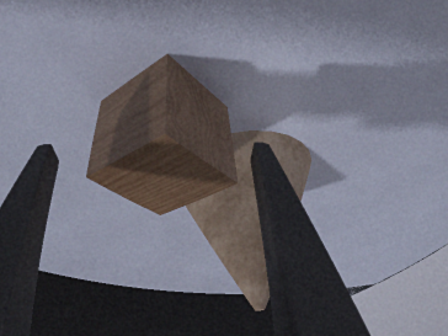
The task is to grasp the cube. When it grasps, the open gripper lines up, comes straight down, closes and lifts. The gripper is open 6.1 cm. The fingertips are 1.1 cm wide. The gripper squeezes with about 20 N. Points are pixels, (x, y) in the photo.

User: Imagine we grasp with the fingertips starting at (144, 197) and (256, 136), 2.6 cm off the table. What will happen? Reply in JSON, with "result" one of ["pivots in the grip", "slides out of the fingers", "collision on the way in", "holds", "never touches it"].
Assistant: {"result": "holds"}
